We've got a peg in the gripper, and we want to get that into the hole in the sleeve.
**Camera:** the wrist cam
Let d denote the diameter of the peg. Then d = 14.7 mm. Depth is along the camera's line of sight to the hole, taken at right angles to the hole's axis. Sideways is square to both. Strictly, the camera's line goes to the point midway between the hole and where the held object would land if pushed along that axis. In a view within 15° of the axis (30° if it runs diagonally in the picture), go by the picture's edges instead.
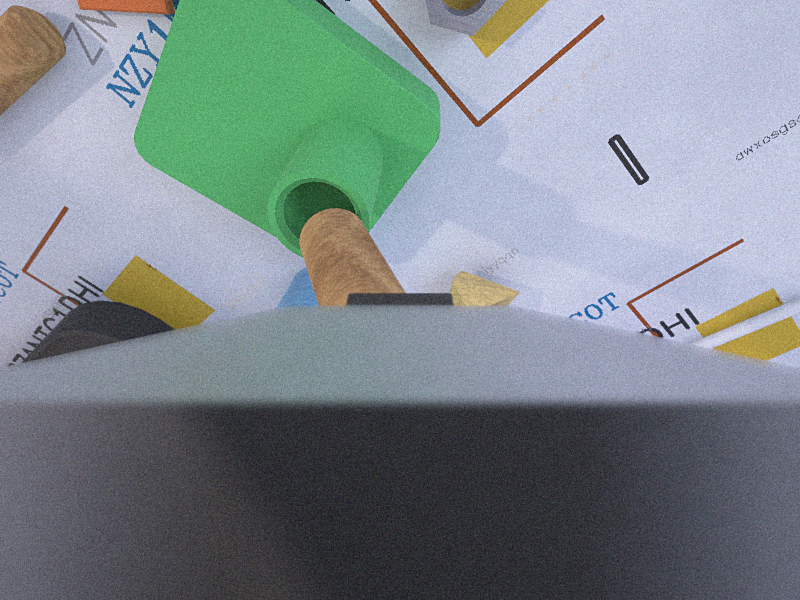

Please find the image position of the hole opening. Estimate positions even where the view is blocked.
[318, 219]

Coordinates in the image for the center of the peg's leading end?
[332, 236]

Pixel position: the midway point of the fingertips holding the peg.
[400, 370]

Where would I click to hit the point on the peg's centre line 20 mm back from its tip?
[352, 280]

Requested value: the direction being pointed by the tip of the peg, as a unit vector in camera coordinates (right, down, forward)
[-0.30, -0.51, 0.80]

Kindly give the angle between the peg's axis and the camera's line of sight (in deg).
26 deg

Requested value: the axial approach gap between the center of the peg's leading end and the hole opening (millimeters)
3.3 mm

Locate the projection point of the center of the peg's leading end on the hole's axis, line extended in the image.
[315, 226]

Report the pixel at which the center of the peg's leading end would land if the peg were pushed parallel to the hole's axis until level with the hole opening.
[334, 229]

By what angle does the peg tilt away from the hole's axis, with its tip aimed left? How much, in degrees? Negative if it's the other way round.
17

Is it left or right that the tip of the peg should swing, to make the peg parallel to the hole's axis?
right

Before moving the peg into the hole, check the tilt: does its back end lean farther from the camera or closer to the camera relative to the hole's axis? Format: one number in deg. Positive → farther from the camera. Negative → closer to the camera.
-13

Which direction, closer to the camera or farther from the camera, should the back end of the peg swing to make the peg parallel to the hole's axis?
farther

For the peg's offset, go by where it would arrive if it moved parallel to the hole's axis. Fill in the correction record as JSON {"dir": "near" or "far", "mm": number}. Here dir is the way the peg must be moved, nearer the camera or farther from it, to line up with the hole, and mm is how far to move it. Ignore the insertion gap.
{"dir": "near", "mm": 1.0}

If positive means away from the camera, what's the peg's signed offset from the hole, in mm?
+1.0 mm

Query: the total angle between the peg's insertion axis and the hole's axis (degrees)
22 deg
